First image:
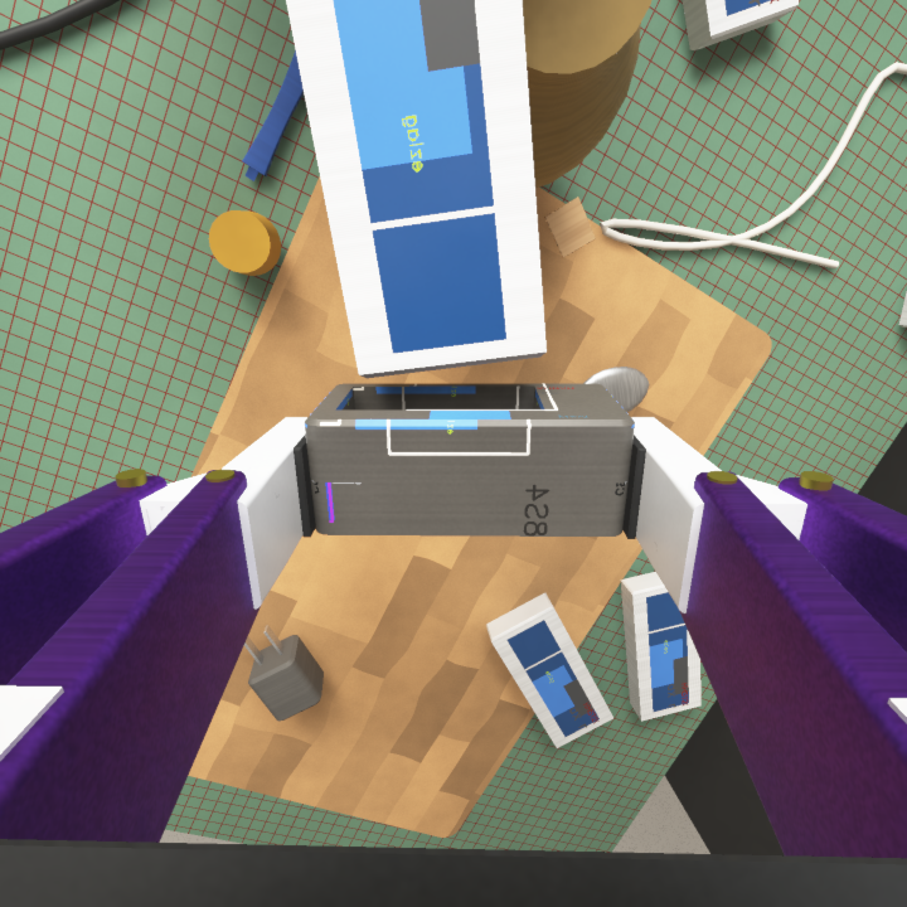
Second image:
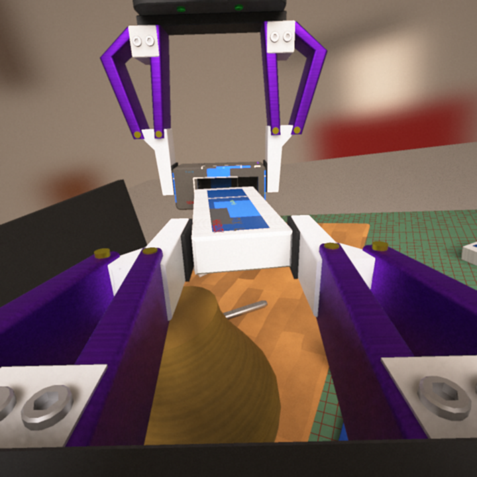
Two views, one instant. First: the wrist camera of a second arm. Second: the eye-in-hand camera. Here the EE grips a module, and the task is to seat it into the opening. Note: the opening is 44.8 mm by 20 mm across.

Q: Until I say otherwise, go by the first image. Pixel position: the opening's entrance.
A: (441, 397)
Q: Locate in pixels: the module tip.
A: (453, 361)
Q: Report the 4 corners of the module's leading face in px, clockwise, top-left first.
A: (376, 364), (533, 345), (540, 357), (366, 378)
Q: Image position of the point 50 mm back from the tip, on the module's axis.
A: (421, 116)
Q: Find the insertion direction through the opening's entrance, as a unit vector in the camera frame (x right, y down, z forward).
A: [0.01, 0.93, 0.36]
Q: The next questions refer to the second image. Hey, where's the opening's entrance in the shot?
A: (228, 190)
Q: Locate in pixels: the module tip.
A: (224, 199)
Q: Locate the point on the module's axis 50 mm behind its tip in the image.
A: (231, 219)
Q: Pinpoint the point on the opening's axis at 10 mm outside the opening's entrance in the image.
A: (227, 193)
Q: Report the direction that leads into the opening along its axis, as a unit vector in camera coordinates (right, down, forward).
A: [0.00, -0.36, 0.93]
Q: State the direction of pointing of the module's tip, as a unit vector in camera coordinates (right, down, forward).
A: [-0.13, -0.35, 0.93]
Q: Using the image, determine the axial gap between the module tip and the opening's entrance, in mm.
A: 7.4 mm
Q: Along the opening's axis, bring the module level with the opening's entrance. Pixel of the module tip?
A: (224, 196)
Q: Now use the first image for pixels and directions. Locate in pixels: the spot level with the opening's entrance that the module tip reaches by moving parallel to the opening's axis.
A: (453, 392)
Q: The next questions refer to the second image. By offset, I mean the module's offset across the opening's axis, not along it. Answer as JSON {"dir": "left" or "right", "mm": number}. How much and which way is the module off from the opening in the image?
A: {"dir": "left", "mm": 2.5}
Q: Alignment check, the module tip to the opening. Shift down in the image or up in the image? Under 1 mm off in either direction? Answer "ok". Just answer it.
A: Up
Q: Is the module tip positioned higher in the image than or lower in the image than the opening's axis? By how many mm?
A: Lower, 4.6 mm
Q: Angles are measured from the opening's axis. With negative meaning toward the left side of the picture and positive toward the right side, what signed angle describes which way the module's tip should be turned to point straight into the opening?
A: +7°
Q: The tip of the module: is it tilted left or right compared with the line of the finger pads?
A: Left
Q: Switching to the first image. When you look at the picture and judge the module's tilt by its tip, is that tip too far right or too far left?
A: The tip is too far right.
